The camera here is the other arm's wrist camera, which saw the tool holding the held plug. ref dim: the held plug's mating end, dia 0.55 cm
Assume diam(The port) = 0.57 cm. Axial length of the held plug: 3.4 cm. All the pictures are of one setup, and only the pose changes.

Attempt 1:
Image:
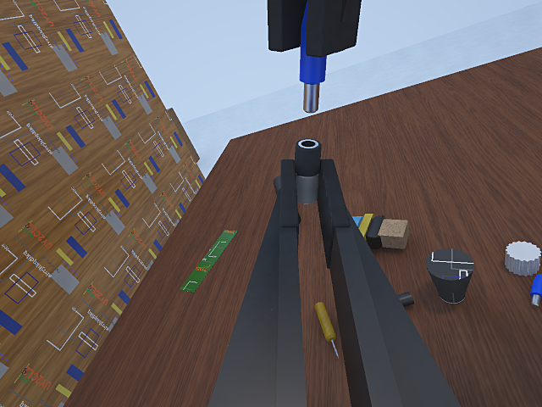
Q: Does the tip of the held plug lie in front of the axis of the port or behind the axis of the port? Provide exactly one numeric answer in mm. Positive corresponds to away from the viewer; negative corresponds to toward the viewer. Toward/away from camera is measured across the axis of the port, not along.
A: -1.5

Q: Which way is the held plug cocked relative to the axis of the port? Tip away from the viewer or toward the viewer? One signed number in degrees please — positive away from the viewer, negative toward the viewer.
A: 0

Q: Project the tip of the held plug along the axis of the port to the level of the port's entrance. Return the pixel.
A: (308, 145)

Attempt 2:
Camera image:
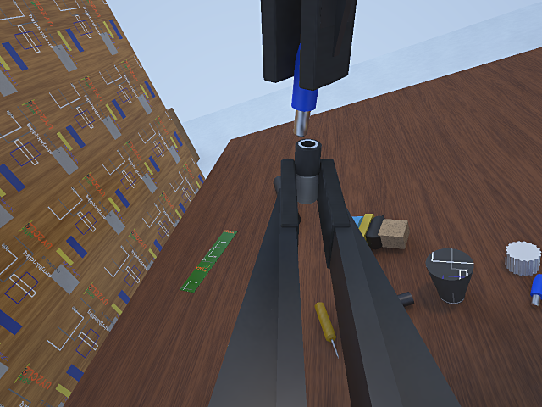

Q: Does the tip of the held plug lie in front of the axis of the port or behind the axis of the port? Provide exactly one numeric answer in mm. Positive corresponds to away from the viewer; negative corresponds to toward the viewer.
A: -2.3

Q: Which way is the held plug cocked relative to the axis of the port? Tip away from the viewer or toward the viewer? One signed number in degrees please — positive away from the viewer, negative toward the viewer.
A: 3

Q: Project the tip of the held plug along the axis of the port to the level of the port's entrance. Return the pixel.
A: (299, 146)

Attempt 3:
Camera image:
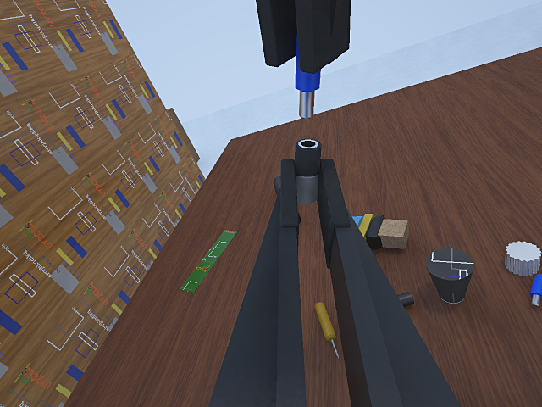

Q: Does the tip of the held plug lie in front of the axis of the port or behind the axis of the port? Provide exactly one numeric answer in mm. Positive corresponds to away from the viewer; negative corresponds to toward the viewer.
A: 1.2

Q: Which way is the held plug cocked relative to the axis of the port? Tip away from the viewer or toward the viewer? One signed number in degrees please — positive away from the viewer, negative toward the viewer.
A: 0

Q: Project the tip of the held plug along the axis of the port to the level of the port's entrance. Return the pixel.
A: (304, 142)

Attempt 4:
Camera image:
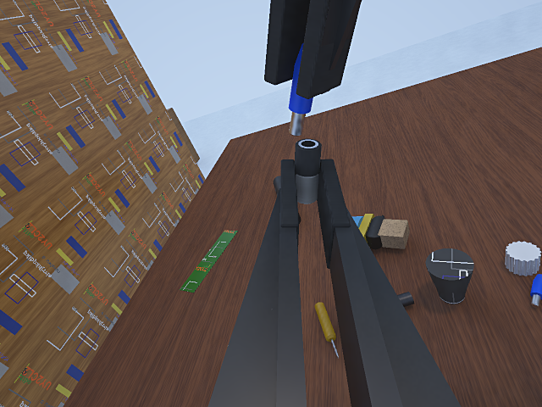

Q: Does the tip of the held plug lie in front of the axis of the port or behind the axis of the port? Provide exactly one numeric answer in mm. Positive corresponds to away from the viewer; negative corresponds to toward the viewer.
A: 6.7

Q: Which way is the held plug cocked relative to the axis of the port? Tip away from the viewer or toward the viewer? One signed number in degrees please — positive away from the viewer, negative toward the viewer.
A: 4

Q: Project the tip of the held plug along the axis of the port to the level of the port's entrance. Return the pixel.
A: (295, 136)
